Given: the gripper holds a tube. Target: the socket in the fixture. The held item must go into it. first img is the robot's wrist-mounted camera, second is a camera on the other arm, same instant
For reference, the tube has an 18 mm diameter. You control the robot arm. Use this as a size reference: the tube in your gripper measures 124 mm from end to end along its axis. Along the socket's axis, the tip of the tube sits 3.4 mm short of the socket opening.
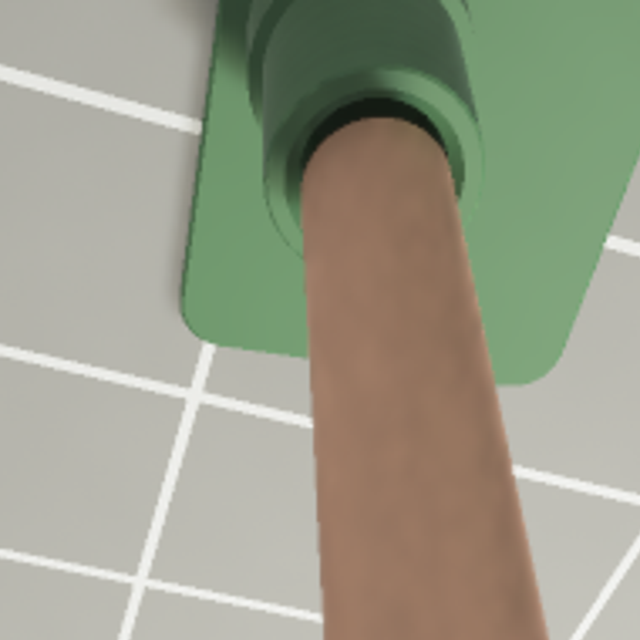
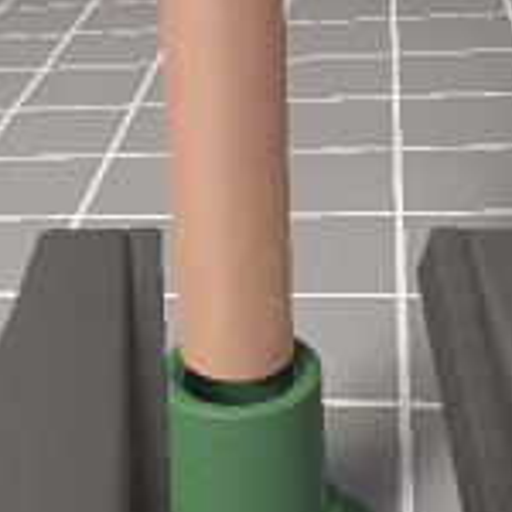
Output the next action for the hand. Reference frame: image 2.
It's lined up and straight, so guide it straight in.
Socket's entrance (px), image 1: x=374, y=180
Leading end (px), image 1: x=376, y=194
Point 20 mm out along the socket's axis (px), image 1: x=384, y=270
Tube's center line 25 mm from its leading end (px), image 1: x=390, y=305
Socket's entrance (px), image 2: x=238, y=367
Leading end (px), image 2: x=237, y=350
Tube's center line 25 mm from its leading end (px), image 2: x=231, y=210
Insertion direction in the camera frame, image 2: [0.11, 0.91, 0.39]
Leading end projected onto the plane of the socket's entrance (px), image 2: x=238, y=367
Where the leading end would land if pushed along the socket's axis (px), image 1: x=374, y=180
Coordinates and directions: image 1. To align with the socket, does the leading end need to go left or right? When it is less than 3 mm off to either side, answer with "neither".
neither
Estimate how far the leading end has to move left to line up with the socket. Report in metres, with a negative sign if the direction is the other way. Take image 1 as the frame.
0.0001
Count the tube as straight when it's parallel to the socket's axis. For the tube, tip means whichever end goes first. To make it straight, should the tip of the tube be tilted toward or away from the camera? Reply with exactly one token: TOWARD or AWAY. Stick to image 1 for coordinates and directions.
TOWARD
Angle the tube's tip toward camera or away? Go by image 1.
toward
